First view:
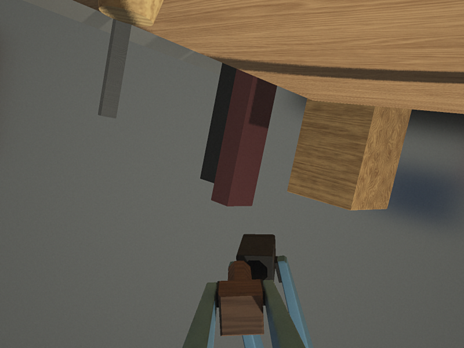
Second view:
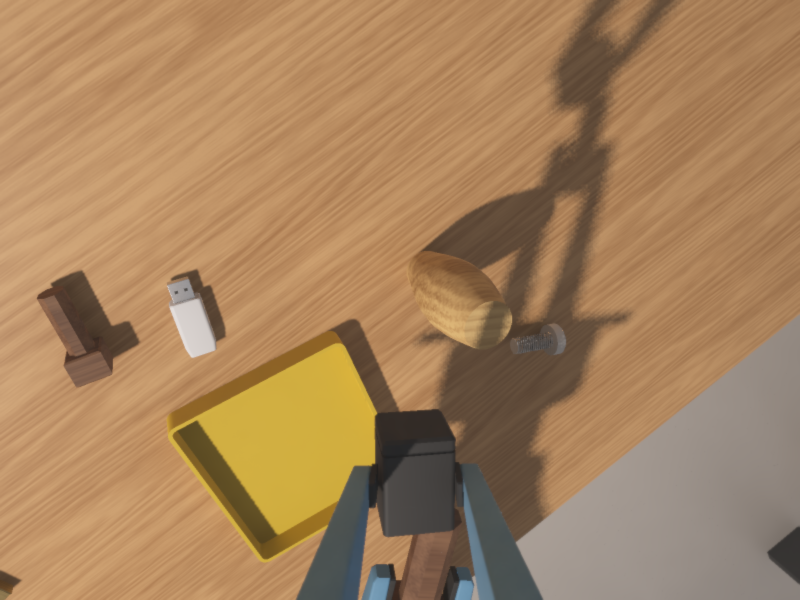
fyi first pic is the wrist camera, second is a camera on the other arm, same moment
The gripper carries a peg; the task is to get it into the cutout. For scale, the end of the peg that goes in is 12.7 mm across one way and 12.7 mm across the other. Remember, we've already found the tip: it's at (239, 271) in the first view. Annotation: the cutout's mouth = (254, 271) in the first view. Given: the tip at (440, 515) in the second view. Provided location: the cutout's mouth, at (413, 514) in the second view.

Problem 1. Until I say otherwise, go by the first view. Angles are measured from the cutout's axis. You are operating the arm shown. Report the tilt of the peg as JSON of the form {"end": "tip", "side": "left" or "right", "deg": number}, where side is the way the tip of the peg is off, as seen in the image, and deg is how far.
{"end": "tip", "side": "left", "deg": 7.0}
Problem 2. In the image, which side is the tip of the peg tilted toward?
Left
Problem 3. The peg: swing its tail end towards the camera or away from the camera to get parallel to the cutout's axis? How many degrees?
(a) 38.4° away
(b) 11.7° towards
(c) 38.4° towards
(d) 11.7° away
d
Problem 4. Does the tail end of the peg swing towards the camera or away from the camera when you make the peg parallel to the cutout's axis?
Away
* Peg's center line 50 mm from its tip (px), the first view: (241, 312)
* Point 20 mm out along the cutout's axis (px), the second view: (413, 571)
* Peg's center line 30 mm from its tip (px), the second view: (421, 587)
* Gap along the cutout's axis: 1.7 mm
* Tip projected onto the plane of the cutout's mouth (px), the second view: (440, 510)
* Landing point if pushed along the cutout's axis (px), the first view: (239, 269)
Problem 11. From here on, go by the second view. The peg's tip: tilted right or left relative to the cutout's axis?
Right
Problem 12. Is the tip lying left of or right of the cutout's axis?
Right
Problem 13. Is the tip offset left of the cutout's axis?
No
